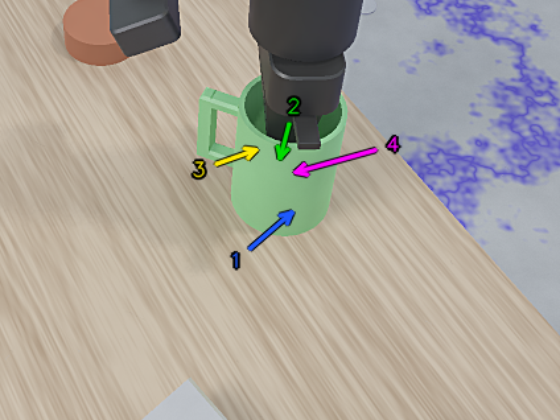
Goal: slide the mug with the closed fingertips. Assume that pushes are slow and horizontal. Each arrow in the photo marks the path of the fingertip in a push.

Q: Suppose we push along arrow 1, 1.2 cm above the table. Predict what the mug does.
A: It slides, and turns counterclockwise by about 40° (seen from above).
